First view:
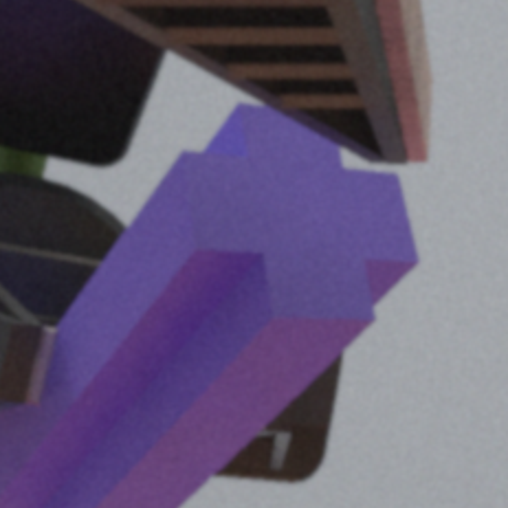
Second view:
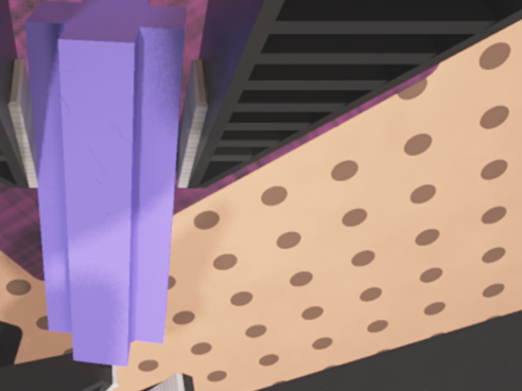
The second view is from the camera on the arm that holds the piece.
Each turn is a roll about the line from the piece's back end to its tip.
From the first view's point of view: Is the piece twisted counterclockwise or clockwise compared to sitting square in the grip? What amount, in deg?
Counterclockwise, 8°
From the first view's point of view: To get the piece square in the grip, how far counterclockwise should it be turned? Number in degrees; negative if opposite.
-8
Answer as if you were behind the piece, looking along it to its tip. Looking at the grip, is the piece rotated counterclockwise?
No
